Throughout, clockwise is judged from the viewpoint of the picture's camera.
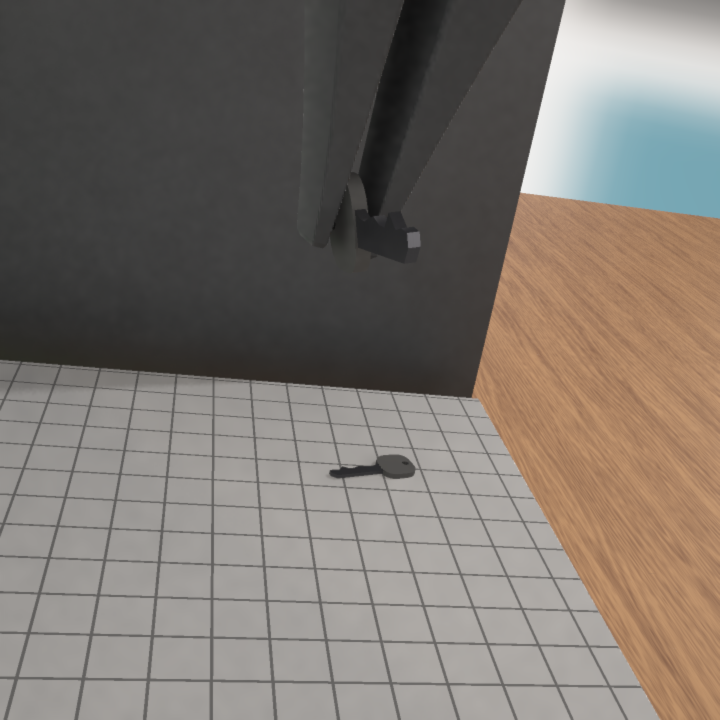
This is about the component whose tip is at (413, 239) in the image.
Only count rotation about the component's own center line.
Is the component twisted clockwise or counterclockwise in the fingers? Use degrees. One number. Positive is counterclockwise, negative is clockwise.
20
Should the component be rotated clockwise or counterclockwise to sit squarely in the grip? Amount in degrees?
20° clockwise
